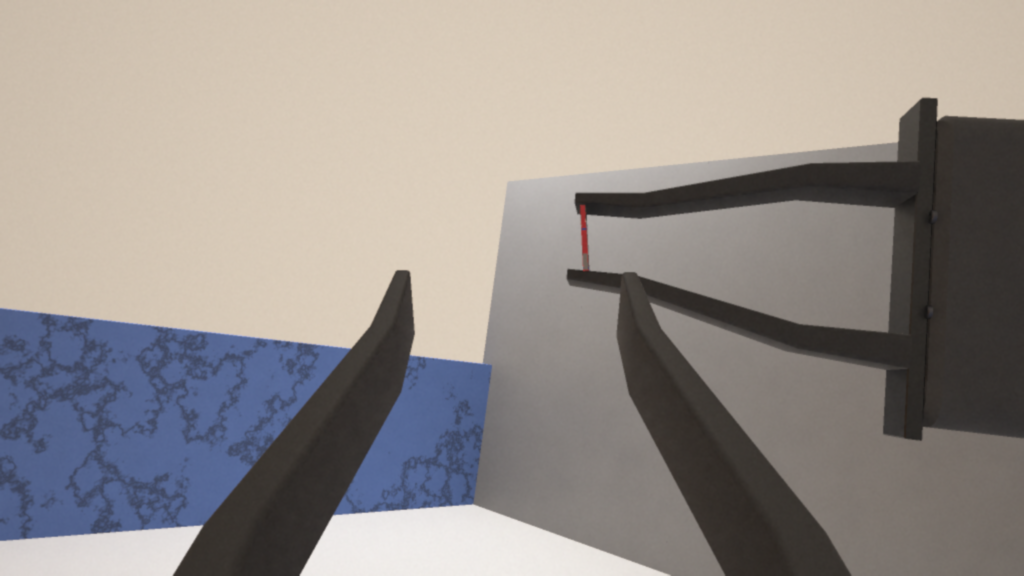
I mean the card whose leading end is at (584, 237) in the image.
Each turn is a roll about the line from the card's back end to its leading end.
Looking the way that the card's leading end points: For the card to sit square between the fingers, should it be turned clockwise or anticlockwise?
Anticlockwise
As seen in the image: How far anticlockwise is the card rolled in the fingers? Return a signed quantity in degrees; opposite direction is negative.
9
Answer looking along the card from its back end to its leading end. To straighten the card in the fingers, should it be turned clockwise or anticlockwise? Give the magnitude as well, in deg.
9° anticlockwise
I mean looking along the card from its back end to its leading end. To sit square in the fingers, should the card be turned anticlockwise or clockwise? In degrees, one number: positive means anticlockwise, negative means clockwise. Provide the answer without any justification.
9
